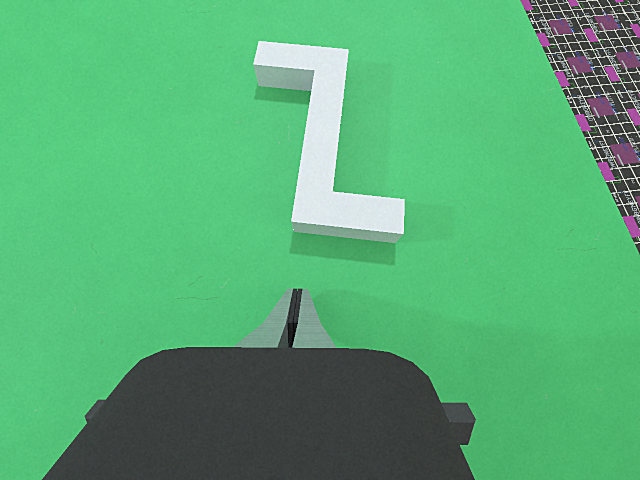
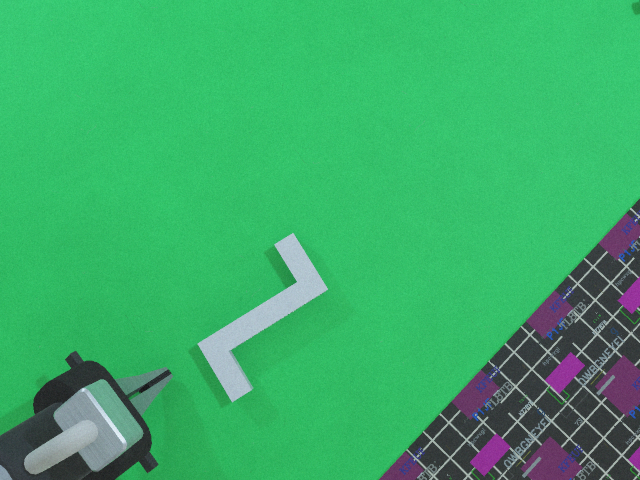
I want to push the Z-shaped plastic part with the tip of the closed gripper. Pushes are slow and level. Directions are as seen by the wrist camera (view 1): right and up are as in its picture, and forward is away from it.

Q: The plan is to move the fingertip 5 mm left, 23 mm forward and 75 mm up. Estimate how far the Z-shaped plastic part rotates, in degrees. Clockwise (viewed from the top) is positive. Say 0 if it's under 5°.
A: 10
